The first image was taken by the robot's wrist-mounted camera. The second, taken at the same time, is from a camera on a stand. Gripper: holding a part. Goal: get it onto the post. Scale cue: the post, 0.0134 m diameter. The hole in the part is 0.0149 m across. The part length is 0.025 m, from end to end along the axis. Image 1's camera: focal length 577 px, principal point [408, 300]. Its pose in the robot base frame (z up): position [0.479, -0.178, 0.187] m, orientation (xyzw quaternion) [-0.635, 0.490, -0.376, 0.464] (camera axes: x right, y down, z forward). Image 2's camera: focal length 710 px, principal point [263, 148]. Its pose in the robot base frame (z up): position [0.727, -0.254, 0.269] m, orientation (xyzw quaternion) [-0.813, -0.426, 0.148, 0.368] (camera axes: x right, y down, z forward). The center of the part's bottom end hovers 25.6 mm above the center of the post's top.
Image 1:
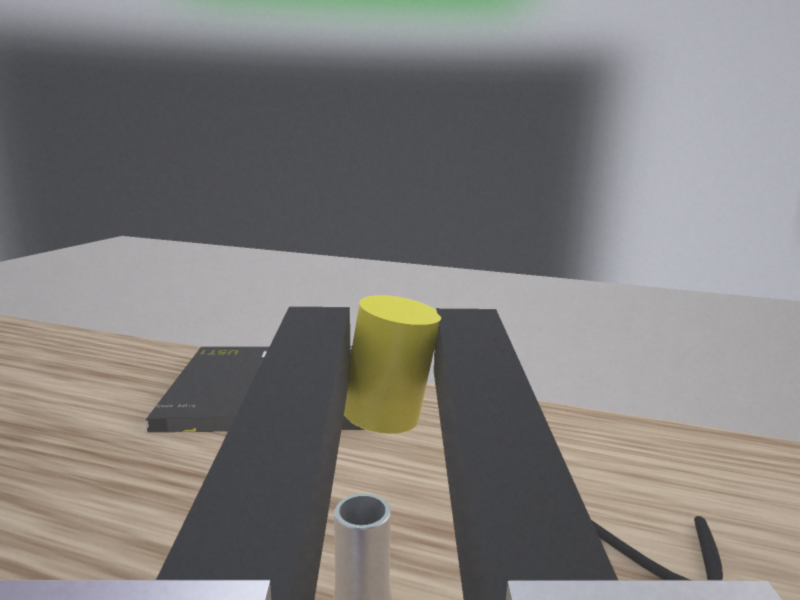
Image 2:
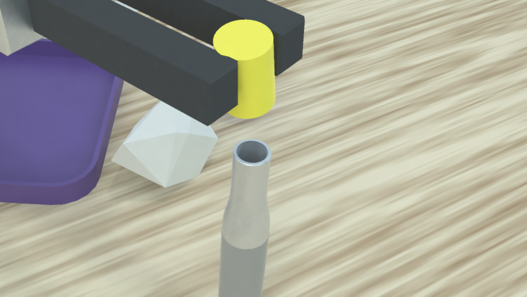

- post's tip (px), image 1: [362, 510]
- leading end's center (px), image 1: [380, 413]
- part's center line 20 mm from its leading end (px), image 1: [396, 330]
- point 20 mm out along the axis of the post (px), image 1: [362, 434]
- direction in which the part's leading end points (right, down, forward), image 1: [-0.18, 0.94, 0.29]
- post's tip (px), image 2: [252, 151]
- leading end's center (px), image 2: [247, 98]
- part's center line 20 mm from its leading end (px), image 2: [244, 51]
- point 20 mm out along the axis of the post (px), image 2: [255, 107]
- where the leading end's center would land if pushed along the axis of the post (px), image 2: [243, 156]
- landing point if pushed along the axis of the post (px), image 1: [379, 511]
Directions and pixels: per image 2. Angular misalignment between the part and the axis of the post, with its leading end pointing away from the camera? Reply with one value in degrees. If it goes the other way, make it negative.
7
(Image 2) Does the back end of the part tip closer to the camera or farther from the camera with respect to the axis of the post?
closer
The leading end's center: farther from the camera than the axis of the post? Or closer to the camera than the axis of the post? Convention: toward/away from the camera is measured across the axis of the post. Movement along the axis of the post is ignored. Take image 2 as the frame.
closer
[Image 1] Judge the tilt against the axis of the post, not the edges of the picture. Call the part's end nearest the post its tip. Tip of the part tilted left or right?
Left
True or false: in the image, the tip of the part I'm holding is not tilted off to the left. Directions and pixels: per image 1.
False
